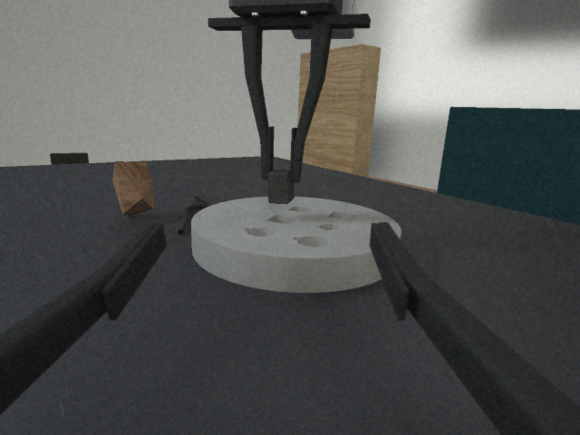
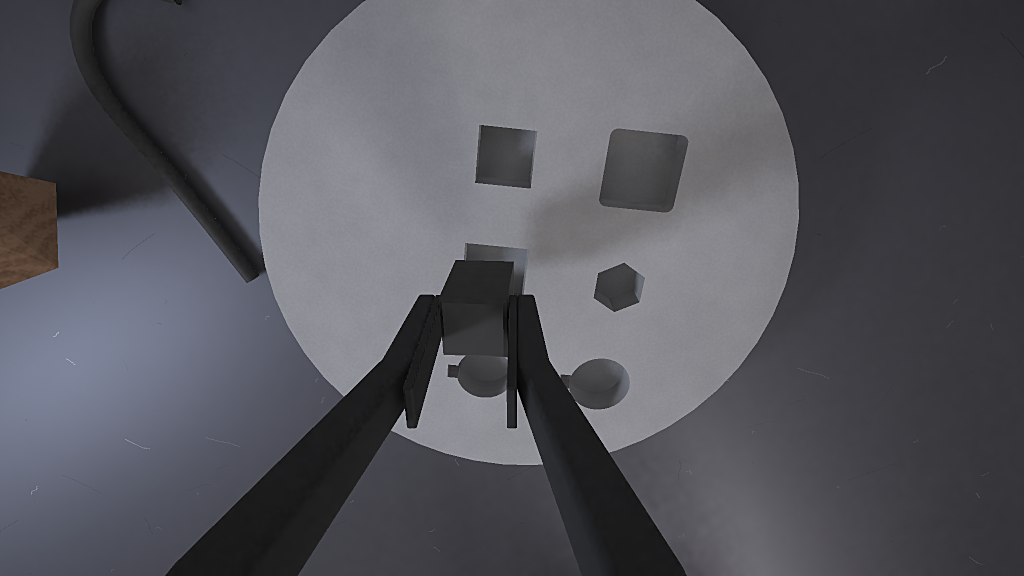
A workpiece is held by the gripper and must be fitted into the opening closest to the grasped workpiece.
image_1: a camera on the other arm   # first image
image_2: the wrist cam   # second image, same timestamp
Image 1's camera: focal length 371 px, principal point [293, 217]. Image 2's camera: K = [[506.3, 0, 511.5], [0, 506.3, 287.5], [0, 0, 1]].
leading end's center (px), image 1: [281, 201]
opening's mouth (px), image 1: [282, 219]
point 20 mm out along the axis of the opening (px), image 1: [283, 194]
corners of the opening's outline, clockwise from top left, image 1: [265, 220], [276, 214], [298, 218], [288, 224]
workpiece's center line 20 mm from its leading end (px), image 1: [280, 176]
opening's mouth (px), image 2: [494, 275]
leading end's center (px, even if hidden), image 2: [485, 285]
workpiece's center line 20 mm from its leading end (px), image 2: [475, 321]
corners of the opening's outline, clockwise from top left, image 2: [465, 242], [529, 249], [522, 306], [461, 301]
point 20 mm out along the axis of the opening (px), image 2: [491, 303]
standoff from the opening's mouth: 14 mm
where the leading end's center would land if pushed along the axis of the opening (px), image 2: [488, 267]
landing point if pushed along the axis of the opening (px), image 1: [281, 218]
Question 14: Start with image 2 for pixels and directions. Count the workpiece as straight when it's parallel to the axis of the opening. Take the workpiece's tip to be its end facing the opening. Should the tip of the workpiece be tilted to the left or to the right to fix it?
The tip should be tilted to the left.
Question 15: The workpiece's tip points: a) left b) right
b
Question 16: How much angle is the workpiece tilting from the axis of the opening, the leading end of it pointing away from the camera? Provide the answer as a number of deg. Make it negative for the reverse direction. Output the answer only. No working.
-4
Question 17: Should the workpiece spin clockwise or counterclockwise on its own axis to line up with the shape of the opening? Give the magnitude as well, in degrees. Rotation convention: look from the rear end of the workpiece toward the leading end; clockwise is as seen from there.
clockwise, 6°
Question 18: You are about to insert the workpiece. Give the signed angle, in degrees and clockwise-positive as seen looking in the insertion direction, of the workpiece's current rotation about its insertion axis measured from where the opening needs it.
-6°
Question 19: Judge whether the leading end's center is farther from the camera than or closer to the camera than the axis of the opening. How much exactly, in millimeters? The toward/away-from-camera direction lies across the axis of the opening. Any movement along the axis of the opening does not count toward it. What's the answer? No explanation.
closer, 2 mm
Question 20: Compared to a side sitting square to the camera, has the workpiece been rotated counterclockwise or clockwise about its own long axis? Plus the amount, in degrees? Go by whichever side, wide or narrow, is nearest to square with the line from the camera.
counterclockwise, 16°
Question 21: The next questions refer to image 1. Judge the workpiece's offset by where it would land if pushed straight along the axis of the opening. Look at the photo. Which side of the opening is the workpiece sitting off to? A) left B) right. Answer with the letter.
A
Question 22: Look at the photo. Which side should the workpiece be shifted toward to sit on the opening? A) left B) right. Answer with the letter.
B
